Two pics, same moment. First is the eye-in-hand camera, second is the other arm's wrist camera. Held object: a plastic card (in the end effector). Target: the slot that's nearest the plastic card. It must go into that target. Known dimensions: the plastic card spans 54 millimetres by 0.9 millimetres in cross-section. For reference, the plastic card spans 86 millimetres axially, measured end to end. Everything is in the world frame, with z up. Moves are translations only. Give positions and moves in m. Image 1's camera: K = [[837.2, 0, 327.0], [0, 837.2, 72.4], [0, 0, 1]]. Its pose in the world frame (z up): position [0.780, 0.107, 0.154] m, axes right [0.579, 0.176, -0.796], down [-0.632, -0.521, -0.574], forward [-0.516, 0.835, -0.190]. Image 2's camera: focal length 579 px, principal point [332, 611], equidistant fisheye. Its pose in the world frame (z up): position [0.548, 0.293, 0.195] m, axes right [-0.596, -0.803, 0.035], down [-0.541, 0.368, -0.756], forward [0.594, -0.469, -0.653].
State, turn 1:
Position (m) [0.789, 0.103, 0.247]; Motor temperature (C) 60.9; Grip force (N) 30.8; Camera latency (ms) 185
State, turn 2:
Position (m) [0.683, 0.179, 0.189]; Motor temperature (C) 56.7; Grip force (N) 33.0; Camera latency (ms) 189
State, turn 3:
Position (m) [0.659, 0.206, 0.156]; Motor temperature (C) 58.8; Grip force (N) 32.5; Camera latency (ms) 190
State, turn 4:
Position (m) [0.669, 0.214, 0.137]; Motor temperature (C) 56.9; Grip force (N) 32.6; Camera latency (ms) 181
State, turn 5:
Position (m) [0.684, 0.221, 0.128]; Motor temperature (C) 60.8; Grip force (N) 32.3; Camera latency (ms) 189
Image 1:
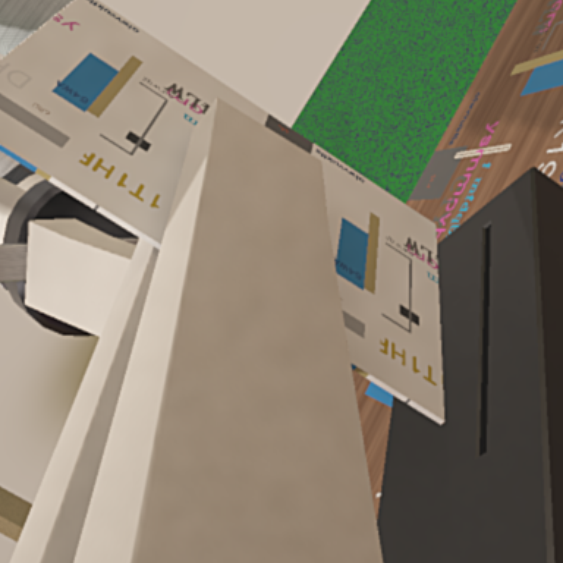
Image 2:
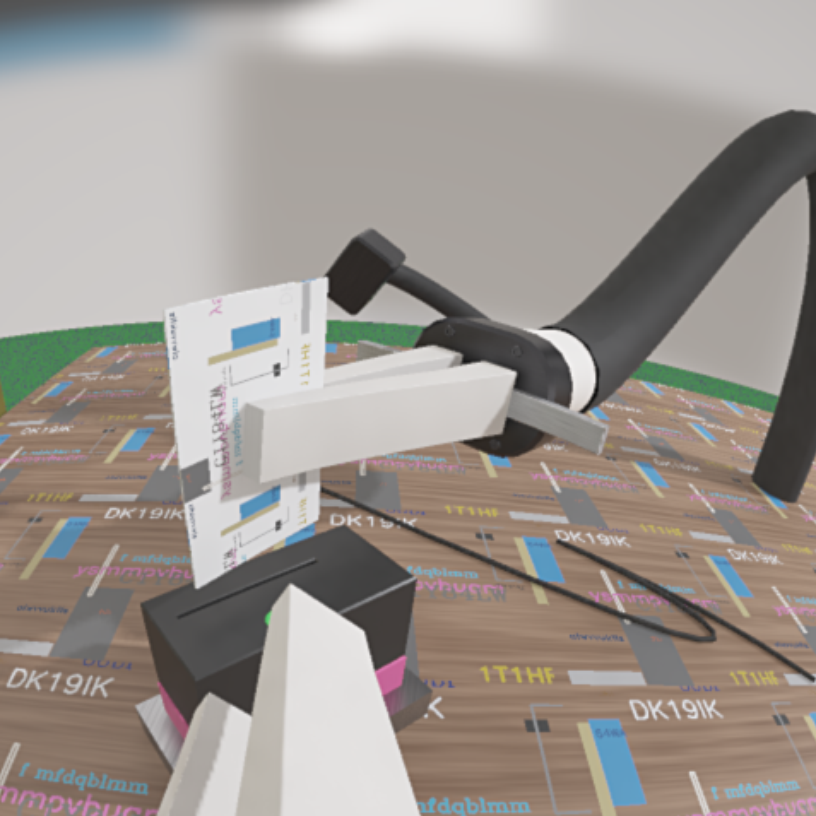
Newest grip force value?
32.3 N
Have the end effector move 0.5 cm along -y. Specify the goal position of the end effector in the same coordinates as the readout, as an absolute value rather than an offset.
[0.684, 0.216, 0.128]
